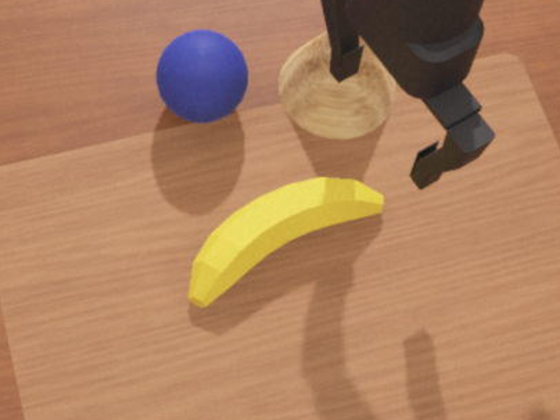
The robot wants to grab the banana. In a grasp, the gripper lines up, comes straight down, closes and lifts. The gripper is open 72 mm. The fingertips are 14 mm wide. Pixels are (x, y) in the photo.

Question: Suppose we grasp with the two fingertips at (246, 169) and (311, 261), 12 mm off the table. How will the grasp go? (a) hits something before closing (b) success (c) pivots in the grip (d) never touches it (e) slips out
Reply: b
